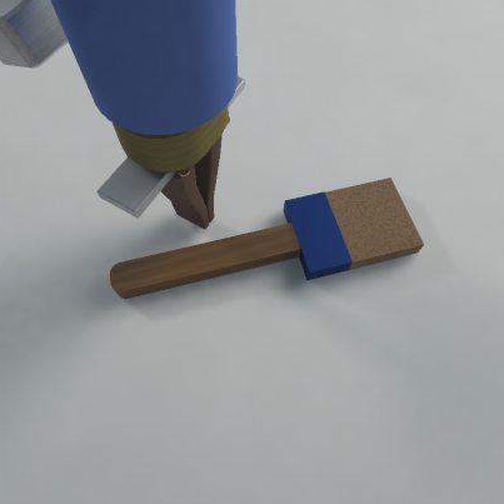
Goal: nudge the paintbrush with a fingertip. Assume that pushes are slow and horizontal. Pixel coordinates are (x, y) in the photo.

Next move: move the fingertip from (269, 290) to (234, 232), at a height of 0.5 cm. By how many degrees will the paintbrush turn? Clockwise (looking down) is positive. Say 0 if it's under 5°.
23
